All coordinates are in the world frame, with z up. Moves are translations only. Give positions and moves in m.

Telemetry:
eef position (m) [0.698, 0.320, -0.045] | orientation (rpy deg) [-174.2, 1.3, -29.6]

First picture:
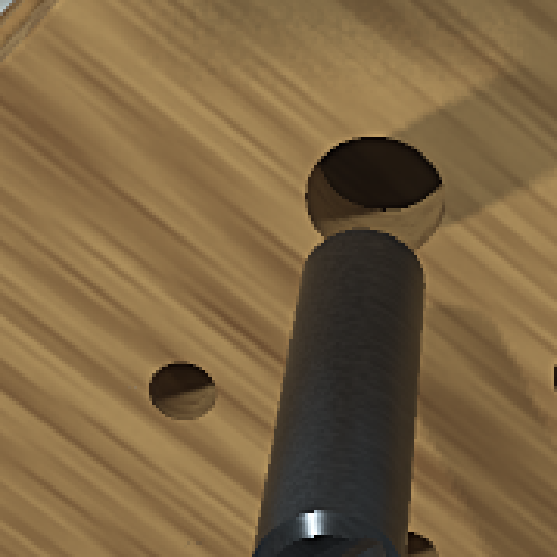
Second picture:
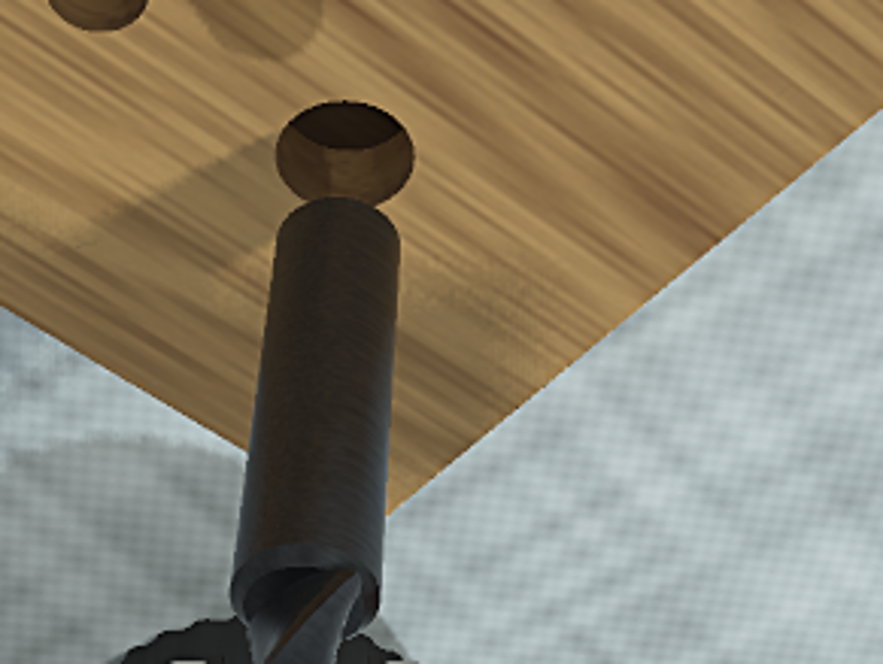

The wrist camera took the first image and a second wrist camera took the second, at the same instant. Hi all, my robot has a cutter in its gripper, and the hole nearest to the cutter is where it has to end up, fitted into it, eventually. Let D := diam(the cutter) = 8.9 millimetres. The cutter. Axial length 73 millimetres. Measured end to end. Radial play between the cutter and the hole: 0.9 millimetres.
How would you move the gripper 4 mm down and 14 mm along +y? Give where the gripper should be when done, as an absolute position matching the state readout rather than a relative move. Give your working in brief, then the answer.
Now at [0.698, 0.320, -0.045]
Move by [0.000, 0.014, -0.004]
x: 0.698 + 0.000 = 0.698
y: 0.320 + 0.014 = 0.334
z: -0.045 - 0.004 = -0.049
Answer: [0.698, 0.334, -0.049]
